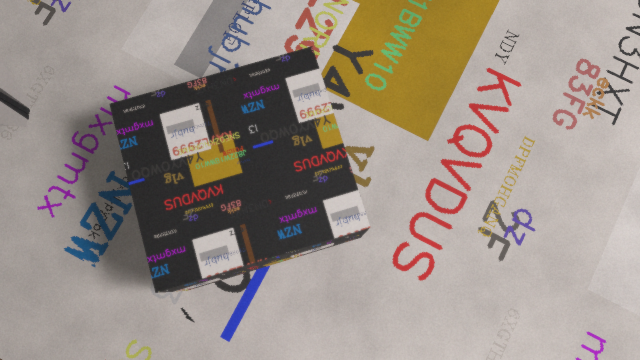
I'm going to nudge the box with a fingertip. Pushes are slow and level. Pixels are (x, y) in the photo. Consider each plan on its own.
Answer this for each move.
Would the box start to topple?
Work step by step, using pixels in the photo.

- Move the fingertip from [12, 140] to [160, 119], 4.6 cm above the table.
Center of mass: [245, 176]
The push is 4.6 cm up, and the edge of the base is 5.5 cm past the center of mass.
Tipping takes table friction over about 1.2, and most tables have less.
Answer: No.

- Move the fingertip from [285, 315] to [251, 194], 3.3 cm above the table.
Center of mass: [245, 176]
The push is 3.3 cm up, and the edge of the base is 4.3 cm past the center of mass.
Tipping takes table friction over about 1.3, and most tables have less.
Answer: No.

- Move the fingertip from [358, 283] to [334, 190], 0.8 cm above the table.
Center of mass: [245, 176]
The push is 0.8 cm up, and the edge of the base is 5.1 cm past the center of mass.
Tipping takes table friction over about 6.4, and most tables have less.
Answer: No.

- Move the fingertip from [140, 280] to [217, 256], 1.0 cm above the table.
Center of mass: [245, 176]
The push is 1.0 cm up, and the edge of the base is 5.3 cm past the center of mass.
Tipping takes table friction over about 5.3, and most tables have less.
Answer: No.

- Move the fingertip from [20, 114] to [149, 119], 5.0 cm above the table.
Center of mass: [245, 176]
The push is 5.0 cm up, and the edge of the base is 5.5 cm past the center of mass.
Tipping takes table friction over about 1.1, and most tables have less.
Answer: No.

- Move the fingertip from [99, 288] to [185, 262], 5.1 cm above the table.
Center of mass: [245, 176]
The push is 5.1 cm up, and the edge of the base is 5.4 cm past the center of mass.
Tipping takes table friction over about 1.1, and most tables have less.
Answer: No.
